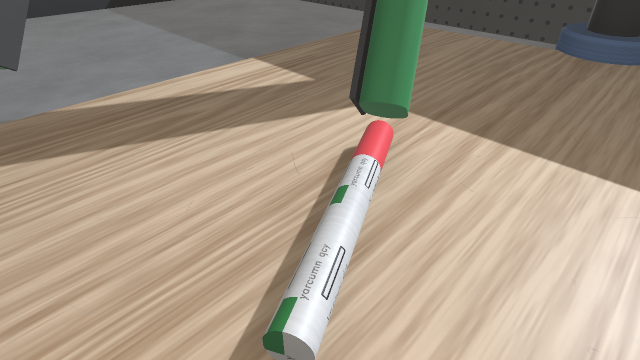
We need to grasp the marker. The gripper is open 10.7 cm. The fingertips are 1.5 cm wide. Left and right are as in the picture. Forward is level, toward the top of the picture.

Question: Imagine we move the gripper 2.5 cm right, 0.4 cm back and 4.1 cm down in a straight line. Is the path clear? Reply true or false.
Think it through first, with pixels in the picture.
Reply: Path of the gripper's tip: [146, 82] to [260, 217]
Height above the table: 7.4 cm to 3.4 cm
Nothing is in the way.
Answer: true
